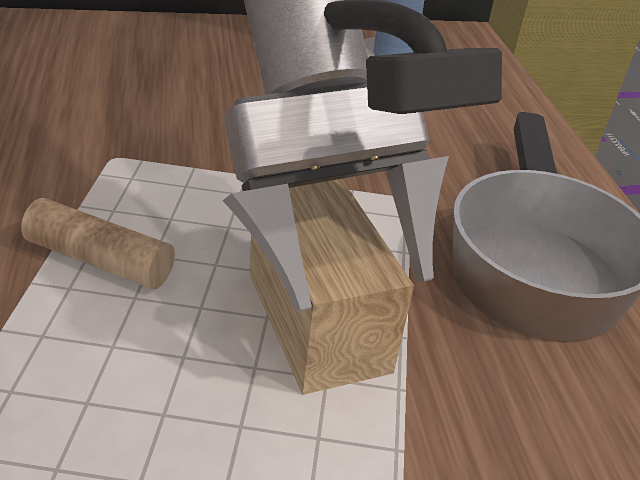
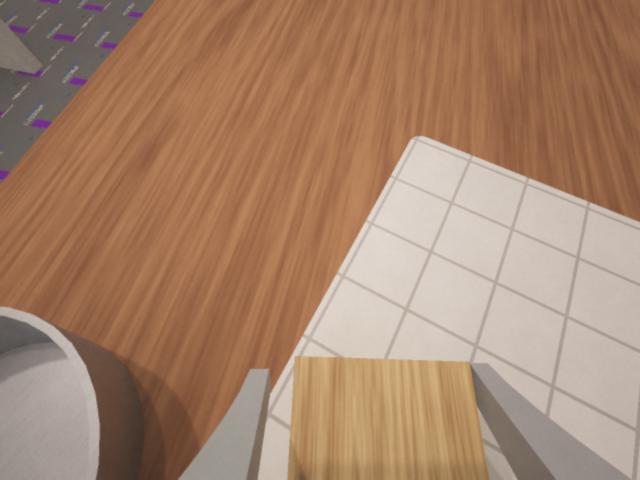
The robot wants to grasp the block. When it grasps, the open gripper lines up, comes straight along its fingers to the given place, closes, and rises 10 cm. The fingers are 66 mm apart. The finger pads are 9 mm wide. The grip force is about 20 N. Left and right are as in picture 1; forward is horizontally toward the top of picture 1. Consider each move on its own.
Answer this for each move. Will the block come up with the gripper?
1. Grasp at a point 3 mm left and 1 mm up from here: Yes.
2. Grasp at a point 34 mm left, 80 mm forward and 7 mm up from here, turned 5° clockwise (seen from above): No.
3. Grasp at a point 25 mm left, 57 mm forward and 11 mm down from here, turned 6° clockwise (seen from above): Yes.
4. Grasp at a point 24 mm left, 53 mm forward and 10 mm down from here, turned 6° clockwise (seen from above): Yes.
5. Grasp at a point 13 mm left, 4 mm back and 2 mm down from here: No.
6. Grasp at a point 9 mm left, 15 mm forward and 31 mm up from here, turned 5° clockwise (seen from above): No.
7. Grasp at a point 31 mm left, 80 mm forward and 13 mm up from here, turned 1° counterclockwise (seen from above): No.
